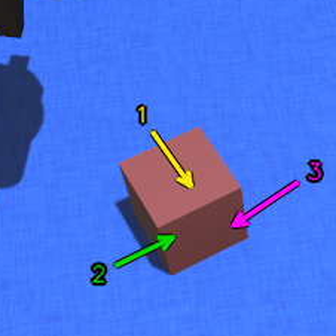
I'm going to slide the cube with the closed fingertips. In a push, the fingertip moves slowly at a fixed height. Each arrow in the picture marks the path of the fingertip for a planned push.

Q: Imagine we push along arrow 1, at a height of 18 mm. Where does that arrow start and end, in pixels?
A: From (153, 132) to (190, 185)

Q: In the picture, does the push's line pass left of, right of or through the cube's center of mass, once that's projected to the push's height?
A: Right of it

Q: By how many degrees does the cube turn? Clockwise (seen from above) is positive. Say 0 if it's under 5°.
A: 30
